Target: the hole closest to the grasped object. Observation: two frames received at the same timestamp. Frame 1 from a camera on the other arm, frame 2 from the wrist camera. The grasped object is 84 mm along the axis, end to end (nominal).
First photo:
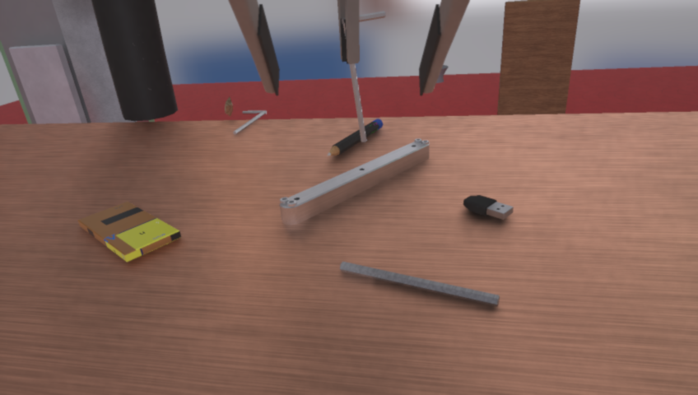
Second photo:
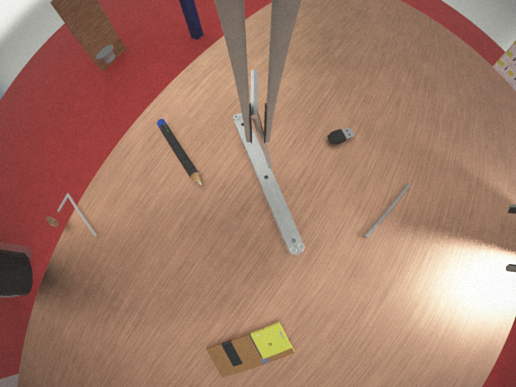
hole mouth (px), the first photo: [362, 169]
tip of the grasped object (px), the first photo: [364, 141]
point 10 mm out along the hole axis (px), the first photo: [361, 156]
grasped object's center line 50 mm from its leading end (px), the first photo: [353, 70]
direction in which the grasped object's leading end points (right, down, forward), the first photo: [0.16, 0.92, 0.35]
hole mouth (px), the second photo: [266, 177]
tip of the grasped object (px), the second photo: [270, 166]
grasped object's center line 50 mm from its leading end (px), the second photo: [262, 140]
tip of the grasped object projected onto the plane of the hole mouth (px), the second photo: [270, 175]
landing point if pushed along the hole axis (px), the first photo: [365, 170]

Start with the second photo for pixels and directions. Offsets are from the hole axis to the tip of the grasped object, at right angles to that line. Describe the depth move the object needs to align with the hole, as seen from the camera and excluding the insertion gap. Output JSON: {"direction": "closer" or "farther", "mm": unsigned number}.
{"direction": "closer", "mm": 1.4}

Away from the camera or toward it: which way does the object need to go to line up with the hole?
toward

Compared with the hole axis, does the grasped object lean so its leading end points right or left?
right

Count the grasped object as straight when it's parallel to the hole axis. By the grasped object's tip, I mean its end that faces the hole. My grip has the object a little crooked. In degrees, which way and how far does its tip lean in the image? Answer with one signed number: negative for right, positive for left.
-6°

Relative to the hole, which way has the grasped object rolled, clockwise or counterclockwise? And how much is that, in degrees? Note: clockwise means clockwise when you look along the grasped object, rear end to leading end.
Can't tell exactly from this view: probably between 49° clockwise and 2° counterclockwise. I'd look again from closer, or from another side.

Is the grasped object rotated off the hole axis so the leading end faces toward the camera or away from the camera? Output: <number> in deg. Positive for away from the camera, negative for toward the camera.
3

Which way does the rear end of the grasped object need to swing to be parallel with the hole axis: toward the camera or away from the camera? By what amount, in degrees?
away, 3°
